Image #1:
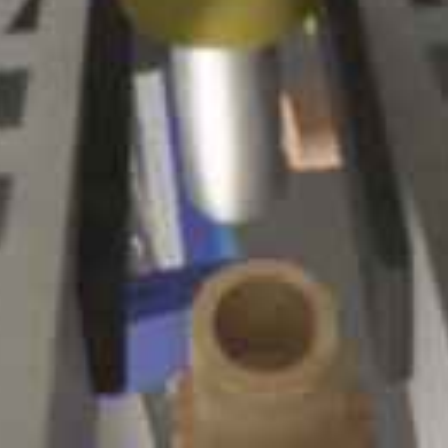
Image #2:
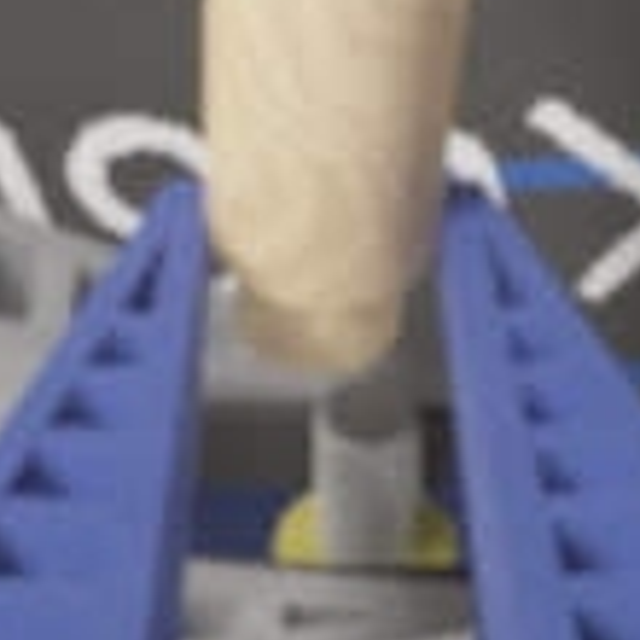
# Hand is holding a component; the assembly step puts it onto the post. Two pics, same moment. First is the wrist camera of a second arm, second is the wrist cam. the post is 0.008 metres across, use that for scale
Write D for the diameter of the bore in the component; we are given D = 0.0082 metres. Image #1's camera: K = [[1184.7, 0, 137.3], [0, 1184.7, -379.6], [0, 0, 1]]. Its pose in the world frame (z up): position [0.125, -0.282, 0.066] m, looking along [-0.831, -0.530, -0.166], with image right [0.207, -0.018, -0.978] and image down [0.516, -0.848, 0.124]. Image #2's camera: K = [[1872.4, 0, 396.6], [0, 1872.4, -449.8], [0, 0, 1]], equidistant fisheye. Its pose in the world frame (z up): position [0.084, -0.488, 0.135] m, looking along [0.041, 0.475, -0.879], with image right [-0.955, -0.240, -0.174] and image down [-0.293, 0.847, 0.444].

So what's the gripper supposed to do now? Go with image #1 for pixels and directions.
Swing the component's rear end 3° nearer to the camera, pivoting on its leading end. Move the component 1.4 mm to the left and 3.7 mm further from the camera. Then guide it straight on.
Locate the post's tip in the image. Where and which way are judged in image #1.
(236, 187)
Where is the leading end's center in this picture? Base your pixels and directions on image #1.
(264, 322)
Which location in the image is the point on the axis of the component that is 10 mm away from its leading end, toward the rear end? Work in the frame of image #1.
(271, 408)
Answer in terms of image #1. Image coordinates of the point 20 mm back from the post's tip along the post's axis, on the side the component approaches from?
(251, 374)
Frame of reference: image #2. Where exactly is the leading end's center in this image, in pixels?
(317, 316)
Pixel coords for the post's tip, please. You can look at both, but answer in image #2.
(367, 412)
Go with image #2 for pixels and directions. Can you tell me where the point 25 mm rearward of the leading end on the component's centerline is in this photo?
(332, 65)
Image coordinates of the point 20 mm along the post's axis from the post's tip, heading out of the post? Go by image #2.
(368, 237)
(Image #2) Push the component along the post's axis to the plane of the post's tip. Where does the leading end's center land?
(319, 399)
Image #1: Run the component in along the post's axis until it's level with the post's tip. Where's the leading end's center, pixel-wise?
(257, 224)
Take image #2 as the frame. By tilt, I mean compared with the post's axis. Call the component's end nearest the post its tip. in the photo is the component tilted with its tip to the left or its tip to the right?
left
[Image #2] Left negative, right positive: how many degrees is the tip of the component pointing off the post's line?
-3°
